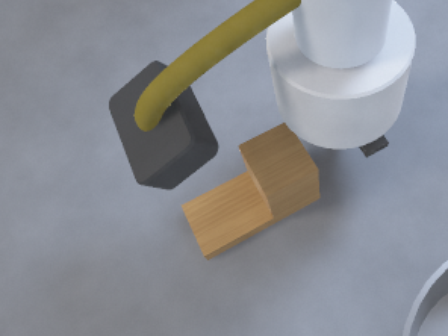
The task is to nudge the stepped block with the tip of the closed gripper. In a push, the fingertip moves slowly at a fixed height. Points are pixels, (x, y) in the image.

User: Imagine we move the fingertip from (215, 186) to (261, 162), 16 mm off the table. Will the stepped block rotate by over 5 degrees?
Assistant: Yes
